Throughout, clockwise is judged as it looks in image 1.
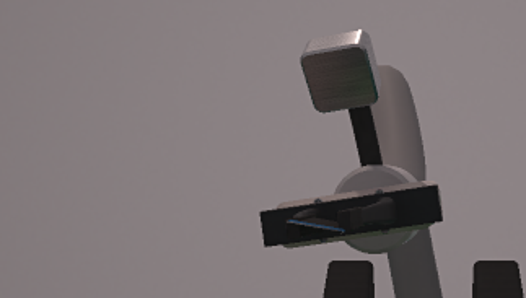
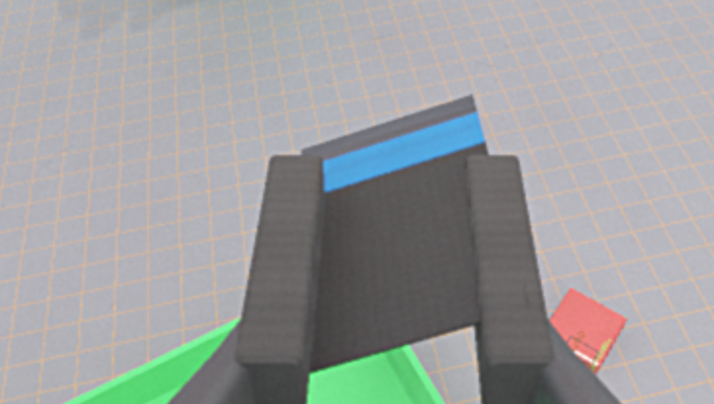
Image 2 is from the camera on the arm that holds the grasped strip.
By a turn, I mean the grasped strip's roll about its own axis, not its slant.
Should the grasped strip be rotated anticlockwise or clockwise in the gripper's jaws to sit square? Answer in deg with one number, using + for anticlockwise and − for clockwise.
19
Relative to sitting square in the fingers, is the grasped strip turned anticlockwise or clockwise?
clockwise
